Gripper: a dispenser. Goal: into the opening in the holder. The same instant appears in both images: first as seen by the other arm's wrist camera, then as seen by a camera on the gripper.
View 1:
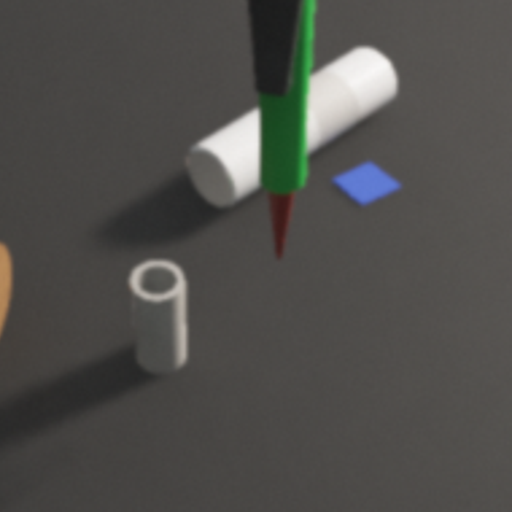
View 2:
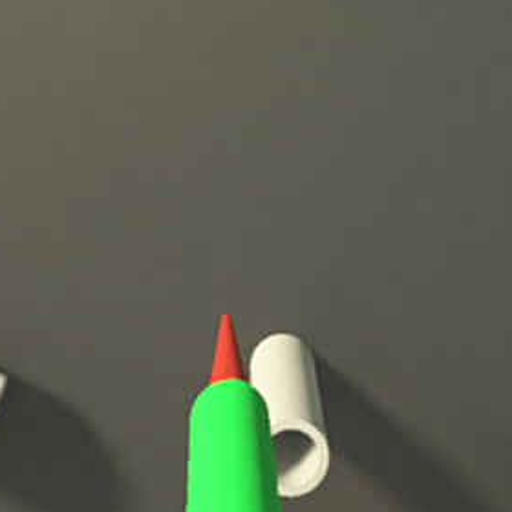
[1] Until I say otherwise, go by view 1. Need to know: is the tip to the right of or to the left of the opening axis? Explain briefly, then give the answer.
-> Tip at (279, 257), opening at (157, 280)
Gap along the axis ≈ 8.2 mm
Pushed straight in, it lands at (278, 277)
Its miss has a component of 120.9 px to the right
Scale that way ≈ 3.33 px/mm
Offset = 120.9 / 3.33 = 36.3 mm
Answer: Right
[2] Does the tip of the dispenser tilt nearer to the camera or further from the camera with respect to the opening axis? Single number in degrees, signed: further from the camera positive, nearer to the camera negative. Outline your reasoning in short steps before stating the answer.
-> If it were straight, the dispenser would be seen about 45° from end-on
It's seen about 43° from end-on
Its back end leans 45 - 43 = 2° nearer to the camera, so its tip points further from the camera
Answer: 2
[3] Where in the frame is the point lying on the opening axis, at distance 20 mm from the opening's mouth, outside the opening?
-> (154, 231)
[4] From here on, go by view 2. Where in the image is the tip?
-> (226, 318)
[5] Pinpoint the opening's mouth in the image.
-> (290, 457)
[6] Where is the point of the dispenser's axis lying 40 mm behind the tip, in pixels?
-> (232, 454)
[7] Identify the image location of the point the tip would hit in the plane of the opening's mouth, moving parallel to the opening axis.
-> (227, 298)
